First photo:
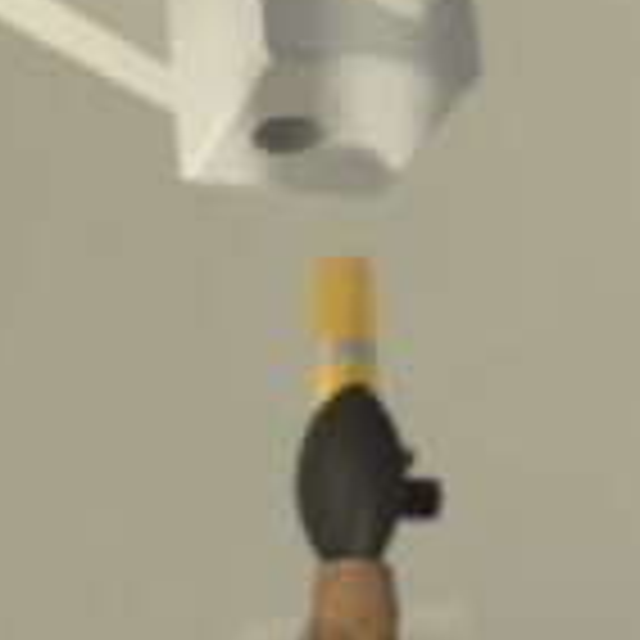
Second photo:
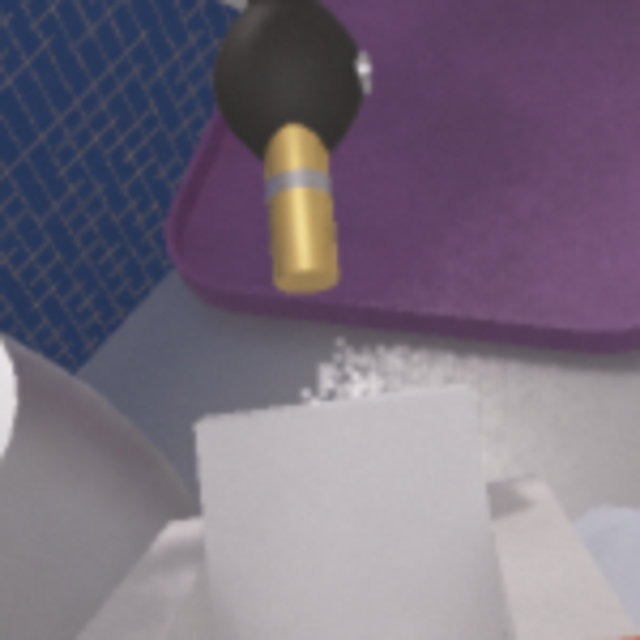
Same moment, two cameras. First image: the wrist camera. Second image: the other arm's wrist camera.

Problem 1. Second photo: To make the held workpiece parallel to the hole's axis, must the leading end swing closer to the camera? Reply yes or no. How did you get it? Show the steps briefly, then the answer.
Leading end at (306, 282)
30 mm back along its center line: (285, 39)
If it were straight, that would be at (281, 47)
The difference has a component of 7.5 px closer to the camera
At about 4.59 px/mm, that's 7.5 / 4.59 = 1.6 mm
Its tail end leans asin(1.6 / 30) = 3° that way, so its leading end points farther from the camera
So: yes
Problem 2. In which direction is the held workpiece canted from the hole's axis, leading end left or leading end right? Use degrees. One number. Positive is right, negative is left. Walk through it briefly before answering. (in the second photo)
Leading end at (306, 282)
30 mm back along its center line: (285, 39)
If it were straight, that would be at (281, 47)
The difference has a component of 4.9 px right
At about 8.5 px/mm, that's 4.9 / 8.5 = 0.6 mm
Its tail end leans asin(0.6 / 30) = 1° that way, so its leading end points left
So: -1
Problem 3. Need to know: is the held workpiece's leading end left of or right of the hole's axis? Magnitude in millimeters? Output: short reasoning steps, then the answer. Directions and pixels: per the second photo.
Leading end at (306, 282), hole at (350, 419)
Gap along the axis ≈ 18.0 mm
Pushed straight in, it lands at (322, 432)
Its miss has a component of 28.8 px left
Scale that way ≈ 9.13 px/mm
Offset = 28.8 / 9.13 = 3.2 mm
So: left, 3.2 mm
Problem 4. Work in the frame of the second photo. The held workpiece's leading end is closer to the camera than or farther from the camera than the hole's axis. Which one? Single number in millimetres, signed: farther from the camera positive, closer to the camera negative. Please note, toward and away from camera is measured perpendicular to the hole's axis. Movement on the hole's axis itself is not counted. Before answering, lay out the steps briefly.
The second photo: leading end at (306, 282), hole at (350, 419)
The first photo: leading end at (340, 268), hole at (288, 135)
Let g be the gap along the axis, d the offset away from the second photo's camera, and s the offset to the right in the second photo
s ≈ -3.2 mm
In the second photo it looks 16.0 mm out along the axis: 0.95 g - 0.31 d = 16.0
In the first photo it looks 4.3 mm across the axis (right is positive): 0.94 d - 0.34 s = 4.3
Solving: g = 18.0 mm, d = 3.4 mm
So: +3.4
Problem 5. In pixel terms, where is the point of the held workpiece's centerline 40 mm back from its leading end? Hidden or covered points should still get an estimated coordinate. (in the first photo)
(355, 616)
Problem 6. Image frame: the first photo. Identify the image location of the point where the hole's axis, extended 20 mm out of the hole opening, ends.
(304, 295)
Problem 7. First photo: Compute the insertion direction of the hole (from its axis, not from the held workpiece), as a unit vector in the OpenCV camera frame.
[-0.10, -0.97, 0.23]
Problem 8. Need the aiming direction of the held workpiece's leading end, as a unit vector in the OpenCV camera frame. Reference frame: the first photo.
[-0.04, -0.97, 0.23]
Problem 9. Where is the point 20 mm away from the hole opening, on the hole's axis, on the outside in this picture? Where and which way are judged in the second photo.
(331, 250)
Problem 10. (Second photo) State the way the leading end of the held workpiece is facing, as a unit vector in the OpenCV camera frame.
[0.09, 0.98, -0.20]
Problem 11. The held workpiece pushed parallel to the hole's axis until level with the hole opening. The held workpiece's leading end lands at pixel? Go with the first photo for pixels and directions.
(325, 123)
